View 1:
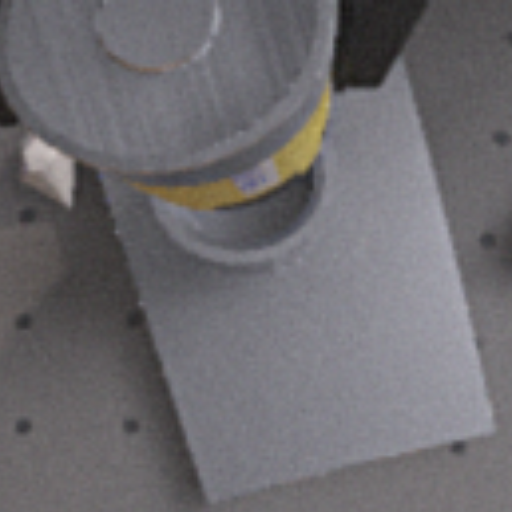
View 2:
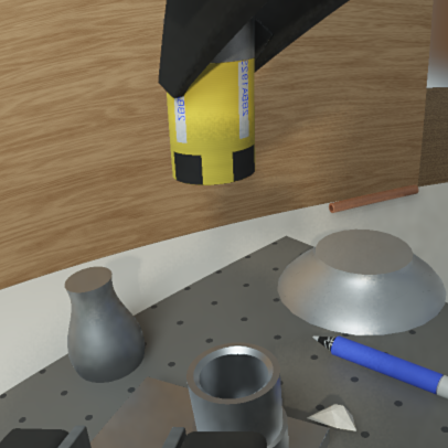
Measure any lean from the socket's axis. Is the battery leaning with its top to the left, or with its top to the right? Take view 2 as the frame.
Top to the right
